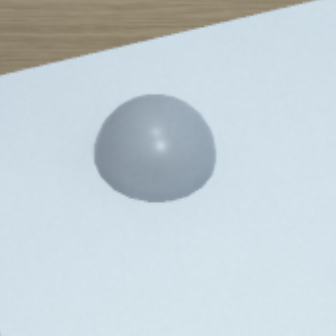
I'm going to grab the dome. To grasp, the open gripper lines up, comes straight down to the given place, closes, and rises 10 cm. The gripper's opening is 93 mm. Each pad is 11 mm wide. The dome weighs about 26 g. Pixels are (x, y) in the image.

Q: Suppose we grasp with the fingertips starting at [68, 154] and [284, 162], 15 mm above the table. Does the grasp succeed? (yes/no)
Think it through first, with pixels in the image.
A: Way in: clear.
The fingers overlap it by 11 mm from their tips.
They meet a corner or a slope.
That's too steep for friction to hold.
Answer: no
